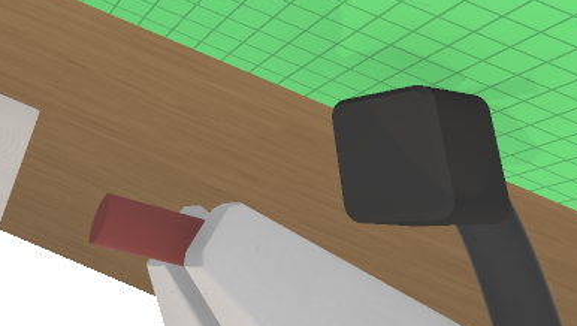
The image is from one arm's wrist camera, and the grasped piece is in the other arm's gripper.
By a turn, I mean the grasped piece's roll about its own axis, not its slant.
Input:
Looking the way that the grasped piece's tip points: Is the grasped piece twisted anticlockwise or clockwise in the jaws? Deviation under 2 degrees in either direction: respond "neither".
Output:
anticlockwise
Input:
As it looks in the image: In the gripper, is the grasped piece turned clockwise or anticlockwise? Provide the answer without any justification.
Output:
clockwise
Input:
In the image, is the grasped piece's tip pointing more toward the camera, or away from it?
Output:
toward
